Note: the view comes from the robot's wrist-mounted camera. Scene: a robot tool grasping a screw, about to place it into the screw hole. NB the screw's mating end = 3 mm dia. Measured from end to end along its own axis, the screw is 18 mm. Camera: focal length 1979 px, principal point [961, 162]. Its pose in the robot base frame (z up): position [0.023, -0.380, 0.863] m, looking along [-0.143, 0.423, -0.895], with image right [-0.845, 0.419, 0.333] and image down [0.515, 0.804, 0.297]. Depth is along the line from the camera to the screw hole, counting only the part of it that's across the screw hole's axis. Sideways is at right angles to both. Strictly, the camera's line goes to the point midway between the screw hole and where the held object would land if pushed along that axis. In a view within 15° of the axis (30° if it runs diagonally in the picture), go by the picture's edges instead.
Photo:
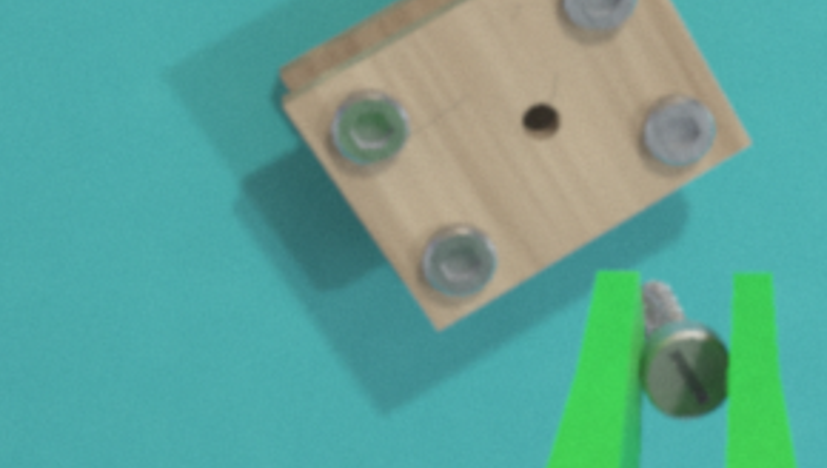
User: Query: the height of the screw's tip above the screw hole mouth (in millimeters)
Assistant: 55.1 mm
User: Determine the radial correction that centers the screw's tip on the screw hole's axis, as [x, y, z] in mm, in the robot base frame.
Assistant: [1.4, 2.7, 0.0]
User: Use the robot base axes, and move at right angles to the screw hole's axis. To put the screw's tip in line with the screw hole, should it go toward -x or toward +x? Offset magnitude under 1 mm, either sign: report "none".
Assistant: +x
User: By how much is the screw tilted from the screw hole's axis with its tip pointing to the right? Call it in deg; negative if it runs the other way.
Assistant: 1
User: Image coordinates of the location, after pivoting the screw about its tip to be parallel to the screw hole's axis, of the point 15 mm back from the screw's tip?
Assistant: [698, 387]
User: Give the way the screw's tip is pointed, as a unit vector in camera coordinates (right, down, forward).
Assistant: [-0.27, -0.19, 0.94]
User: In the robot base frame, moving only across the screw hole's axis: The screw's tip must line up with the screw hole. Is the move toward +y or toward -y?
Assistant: +y
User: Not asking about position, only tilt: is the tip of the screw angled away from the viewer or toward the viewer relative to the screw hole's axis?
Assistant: away
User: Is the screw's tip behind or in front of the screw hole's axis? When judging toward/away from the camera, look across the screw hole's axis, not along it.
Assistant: in front
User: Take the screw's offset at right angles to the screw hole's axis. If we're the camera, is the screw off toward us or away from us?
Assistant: toward us
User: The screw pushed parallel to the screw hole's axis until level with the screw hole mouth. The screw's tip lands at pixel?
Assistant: [539, 91]
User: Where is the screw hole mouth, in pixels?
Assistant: [541, 121]
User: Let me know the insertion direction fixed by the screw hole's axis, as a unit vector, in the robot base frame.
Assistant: [0.00, 0.00, -1.00]
